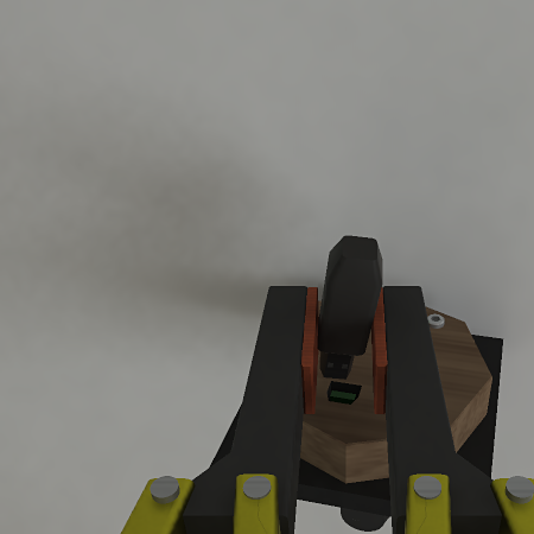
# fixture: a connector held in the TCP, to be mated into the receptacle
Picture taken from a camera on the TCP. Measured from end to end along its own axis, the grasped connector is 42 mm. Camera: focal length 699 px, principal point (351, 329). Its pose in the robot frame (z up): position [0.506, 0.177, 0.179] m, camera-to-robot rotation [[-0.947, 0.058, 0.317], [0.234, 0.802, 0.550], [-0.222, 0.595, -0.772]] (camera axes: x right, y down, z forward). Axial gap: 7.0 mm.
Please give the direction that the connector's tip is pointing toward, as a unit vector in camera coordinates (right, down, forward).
[-0.14, 0.63, 0.77]
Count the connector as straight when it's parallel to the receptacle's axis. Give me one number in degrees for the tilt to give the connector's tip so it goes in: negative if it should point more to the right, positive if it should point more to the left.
-8°
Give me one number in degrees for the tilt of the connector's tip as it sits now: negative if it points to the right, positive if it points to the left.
+8°
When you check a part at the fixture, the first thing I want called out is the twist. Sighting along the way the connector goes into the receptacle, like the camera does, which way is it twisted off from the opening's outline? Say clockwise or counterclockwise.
counterclockwise
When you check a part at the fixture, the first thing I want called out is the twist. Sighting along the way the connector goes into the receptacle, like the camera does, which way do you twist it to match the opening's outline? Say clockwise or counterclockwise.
clockwise
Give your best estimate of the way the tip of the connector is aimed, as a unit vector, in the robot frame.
[0.41, 0.89, -0.19]
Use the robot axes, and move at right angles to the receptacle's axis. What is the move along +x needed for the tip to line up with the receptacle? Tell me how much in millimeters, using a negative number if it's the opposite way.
-2.3
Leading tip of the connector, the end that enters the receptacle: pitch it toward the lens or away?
Toward the lens
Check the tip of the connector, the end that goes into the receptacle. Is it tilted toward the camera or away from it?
Away from it
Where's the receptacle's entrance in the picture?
(343, 392)
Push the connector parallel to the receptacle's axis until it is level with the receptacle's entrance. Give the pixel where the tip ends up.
(335, 387)
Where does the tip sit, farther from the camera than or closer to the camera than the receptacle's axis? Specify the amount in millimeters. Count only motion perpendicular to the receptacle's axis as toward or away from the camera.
Farther, 2.0 mm
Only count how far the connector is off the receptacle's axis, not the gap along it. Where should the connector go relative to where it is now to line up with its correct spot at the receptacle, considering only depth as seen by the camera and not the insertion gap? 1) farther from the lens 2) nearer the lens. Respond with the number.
2
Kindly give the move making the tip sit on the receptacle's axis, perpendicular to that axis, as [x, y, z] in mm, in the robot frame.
[-2.3, 0.6, 1.5]
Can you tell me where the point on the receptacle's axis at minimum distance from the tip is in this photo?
(342, 372)
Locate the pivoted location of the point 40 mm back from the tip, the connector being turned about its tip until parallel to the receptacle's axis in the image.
(332, 228)
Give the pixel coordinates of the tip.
(335, 367)
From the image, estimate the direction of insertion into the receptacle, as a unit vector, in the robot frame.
[0.24, 0.97, 0.00]
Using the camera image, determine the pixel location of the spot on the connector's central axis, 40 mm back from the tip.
(358, 255)
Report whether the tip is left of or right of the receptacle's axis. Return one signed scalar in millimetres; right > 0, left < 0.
-1.9
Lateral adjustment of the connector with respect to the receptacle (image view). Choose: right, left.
Right
